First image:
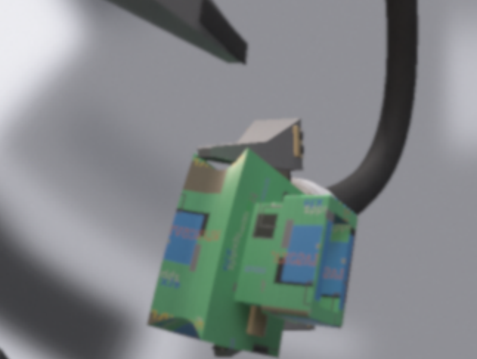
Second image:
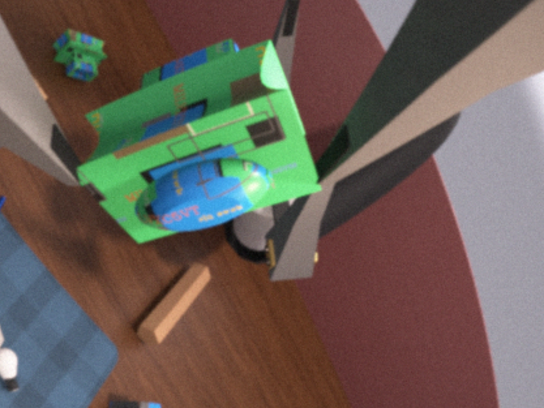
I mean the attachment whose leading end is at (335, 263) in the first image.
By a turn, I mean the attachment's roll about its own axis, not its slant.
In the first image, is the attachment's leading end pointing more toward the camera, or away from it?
Toward

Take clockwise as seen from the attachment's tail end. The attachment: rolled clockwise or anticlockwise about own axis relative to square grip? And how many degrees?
25.1° anticlockwise

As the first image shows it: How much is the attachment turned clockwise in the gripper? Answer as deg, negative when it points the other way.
25.1

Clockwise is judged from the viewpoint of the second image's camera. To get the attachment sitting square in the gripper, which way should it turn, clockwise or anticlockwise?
Clockwise

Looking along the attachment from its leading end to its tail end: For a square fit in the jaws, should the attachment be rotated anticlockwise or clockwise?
Anticlockwise
